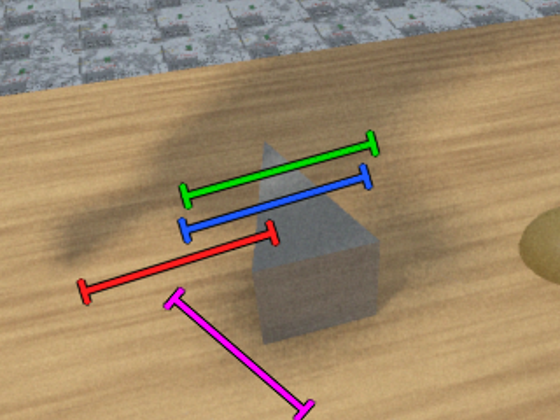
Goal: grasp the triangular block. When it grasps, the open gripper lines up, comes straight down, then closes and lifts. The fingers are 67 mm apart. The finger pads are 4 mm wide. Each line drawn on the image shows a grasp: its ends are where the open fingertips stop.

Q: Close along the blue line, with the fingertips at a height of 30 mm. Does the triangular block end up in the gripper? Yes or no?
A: Yes
